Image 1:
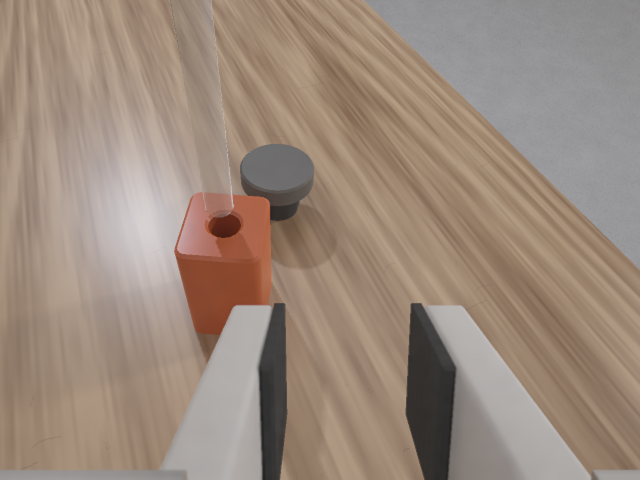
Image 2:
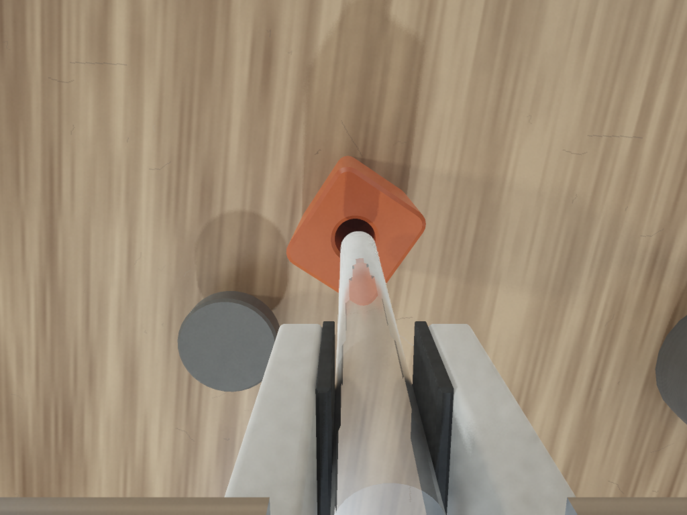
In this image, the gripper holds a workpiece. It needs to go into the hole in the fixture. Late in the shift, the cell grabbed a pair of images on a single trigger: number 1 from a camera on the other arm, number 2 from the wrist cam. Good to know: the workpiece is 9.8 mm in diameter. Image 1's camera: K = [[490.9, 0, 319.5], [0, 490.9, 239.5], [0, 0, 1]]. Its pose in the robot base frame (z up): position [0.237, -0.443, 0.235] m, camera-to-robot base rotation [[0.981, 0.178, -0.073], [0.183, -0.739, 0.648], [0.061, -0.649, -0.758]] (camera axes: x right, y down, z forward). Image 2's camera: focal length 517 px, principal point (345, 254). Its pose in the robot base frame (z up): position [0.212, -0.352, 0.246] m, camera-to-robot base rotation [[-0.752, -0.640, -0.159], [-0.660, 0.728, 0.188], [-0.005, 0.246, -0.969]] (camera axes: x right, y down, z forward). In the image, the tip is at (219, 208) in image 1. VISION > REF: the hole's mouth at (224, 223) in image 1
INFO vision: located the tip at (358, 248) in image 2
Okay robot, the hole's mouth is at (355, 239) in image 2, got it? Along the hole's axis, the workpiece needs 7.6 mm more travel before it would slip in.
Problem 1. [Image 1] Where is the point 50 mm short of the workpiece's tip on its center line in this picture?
(201, 81)

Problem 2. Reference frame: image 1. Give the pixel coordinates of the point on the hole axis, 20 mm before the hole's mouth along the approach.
(219, 183)

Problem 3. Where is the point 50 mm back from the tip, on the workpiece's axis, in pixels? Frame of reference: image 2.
(365, 312)

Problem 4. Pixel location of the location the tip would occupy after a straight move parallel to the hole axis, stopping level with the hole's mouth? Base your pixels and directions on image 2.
(357, 241)

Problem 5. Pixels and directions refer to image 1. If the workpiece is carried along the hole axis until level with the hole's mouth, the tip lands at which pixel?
(221, 223)

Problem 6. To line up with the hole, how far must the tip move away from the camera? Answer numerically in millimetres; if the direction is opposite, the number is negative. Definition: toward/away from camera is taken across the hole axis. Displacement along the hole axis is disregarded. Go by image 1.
-0.4

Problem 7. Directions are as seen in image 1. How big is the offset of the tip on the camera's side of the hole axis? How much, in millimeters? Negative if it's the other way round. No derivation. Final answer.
-0.4

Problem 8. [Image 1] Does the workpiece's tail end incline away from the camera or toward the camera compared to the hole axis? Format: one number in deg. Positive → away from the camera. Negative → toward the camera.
0
